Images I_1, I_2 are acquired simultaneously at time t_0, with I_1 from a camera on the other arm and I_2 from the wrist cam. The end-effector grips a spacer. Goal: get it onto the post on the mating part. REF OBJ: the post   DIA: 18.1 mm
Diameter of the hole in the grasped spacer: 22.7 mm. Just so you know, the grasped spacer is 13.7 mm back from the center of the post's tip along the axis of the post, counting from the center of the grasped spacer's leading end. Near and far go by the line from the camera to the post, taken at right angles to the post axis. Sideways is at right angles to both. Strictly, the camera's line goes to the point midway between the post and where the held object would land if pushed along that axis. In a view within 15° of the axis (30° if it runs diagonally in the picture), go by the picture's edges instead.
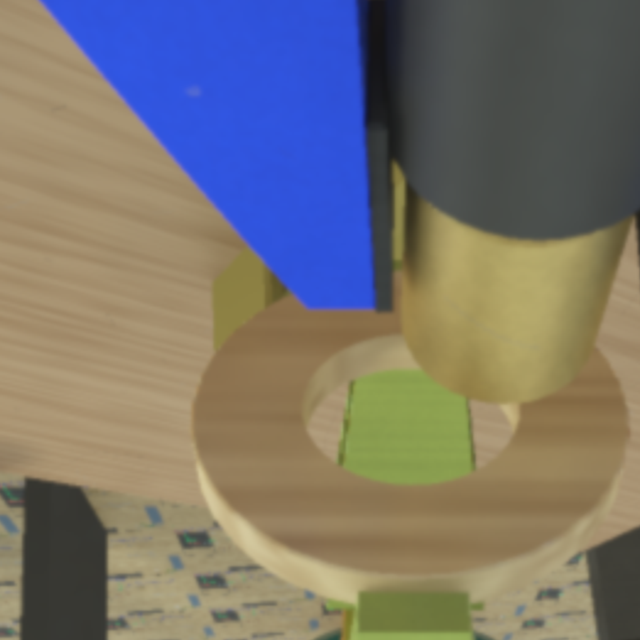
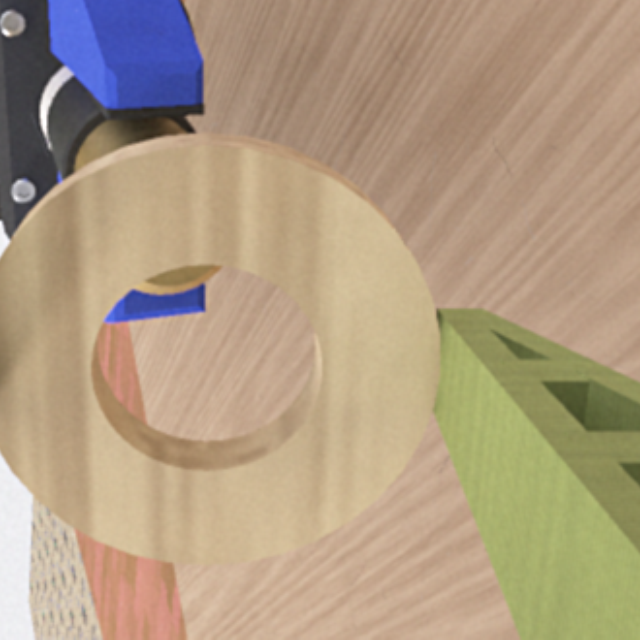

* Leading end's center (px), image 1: (410, 404)
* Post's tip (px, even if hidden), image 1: (497, 331)
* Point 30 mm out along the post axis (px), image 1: (473, 480)
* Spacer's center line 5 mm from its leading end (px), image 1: (410, 438)
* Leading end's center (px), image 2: (206, 346)
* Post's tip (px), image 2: (173, 230)
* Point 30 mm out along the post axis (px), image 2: (255, 358)
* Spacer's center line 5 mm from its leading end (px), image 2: (206, 371)
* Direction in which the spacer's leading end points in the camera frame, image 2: [0.00, -0.27, 0.96]
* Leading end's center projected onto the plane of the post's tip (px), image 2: (176, 290)
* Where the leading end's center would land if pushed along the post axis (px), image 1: (414, 328)
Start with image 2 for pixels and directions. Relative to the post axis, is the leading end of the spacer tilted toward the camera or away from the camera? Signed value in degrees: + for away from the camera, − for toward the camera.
+8
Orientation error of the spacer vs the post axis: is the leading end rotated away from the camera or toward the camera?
Away
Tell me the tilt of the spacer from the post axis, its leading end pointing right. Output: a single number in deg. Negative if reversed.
+13
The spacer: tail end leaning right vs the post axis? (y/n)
No
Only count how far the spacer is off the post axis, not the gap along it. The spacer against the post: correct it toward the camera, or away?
toward the camera
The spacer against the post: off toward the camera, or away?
away
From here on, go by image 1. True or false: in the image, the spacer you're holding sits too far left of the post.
True
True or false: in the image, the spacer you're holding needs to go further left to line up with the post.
False
